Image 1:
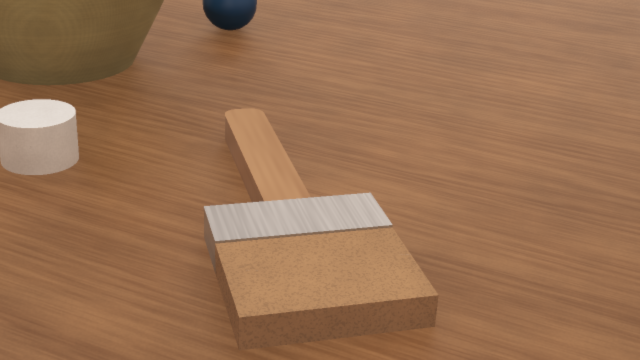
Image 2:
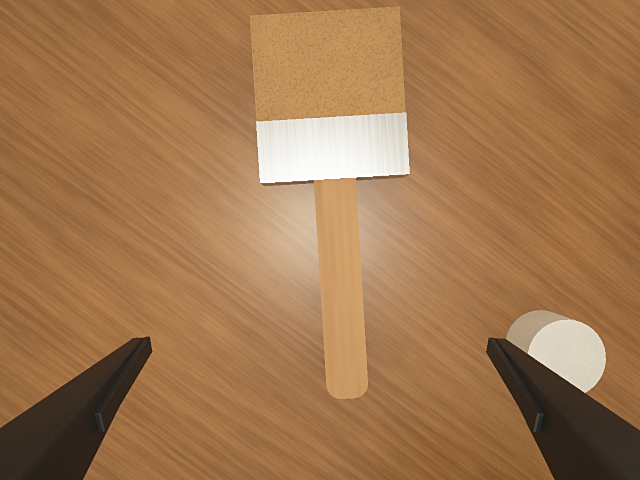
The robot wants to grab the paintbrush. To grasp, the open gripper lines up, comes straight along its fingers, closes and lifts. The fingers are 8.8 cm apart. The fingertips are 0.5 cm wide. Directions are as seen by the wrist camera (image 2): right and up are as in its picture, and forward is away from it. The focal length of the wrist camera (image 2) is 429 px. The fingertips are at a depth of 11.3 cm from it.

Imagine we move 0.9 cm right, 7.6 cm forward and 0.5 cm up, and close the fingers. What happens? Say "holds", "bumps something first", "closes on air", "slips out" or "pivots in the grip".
holds

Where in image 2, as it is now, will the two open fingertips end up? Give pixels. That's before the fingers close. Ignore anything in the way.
(240, 290) and (441, 290)

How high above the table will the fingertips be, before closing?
0.8 cm
